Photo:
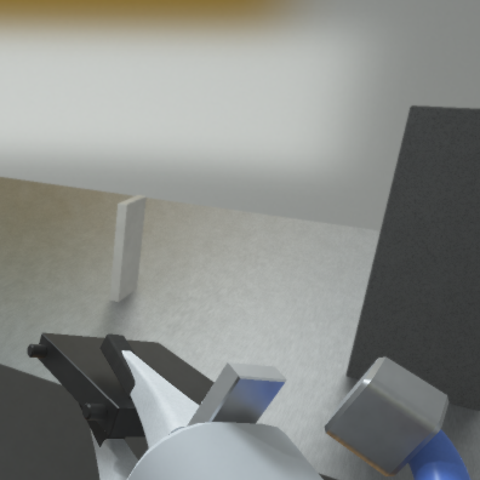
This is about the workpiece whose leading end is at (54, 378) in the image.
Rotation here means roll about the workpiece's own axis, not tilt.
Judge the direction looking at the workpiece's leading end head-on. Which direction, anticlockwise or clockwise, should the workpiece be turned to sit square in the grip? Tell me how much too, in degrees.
Clockwise, 15 degrees
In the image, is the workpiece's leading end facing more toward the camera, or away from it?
Toward
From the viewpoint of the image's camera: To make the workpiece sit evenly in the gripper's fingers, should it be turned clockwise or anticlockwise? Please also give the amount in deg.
Clockwise, 15 degrees
